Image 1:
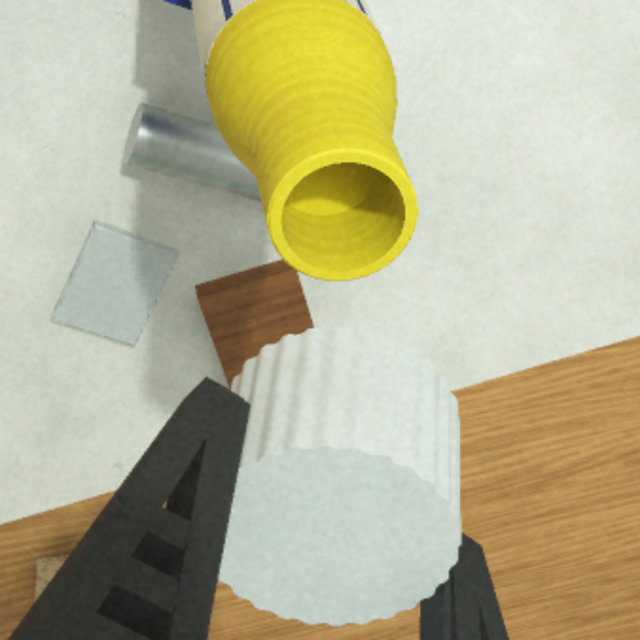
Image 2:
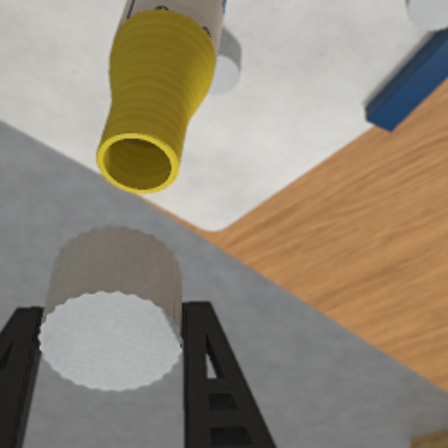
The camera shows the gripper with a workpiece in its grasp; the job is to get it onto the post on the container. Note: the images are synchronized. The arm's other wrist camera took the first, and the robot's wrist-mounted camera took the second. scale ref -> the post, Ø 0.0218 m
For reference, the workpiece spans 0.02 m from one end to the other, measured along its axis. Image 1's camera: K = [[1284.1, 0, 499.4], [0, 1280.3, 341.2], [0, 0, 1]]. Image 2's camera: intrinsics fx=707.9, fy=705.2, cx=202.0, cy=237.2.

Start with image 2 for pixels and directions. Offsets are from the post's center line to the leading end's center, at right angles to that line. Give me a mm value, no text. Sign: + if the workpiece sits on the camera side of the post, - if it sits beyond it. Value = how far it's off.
7.0

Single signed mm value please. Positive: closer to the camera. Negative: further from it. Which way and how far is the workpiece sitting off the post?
7.0

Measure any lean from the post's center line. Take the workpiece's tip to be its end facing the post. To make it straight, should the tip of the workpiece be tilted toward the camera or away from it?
The tip should be tilted 12° toward the camera.

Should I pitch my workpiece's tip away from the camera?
No.

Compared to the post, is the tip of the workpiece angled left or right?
Left.

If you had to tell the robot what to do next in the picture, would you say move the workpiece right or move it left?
I'd say move it left.

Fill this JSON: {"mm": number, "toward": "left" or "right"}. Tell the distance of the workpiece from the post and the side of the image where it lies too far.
{"mm": 1.8, "toward": "right"}
